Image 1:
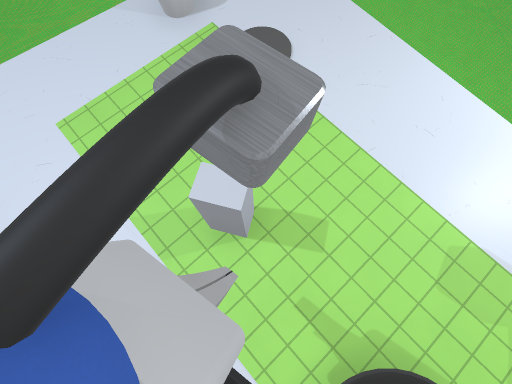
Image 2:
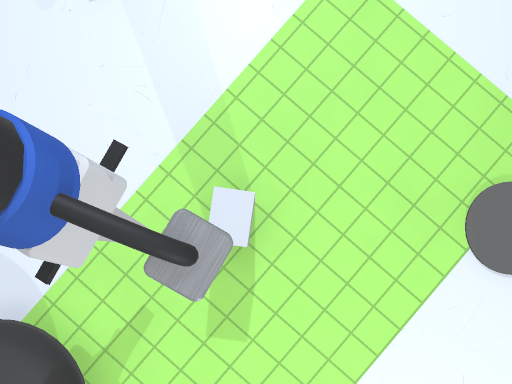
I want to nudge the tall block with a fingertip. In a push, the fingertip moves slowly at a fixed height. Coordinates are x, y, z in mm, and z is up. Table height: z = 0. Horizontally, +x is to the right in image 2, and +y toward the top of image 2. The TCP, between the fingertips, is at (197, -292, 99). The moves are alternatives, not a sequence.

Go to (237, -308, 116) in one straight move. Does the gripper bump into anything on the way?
No.

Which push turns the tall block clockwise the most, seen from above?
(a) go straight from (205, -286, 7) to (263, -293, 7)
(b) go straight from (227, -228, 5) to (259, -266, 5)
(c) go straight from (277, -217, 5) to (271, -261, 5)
(b)

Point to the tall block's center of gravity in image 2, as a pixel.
(232, 219)

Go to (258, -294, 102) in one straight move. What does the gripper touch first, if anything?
The tall block

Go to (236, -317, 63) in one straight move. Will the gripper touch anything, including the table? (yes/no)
no

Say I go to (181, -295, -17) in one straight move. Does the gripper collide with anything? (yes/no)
yes
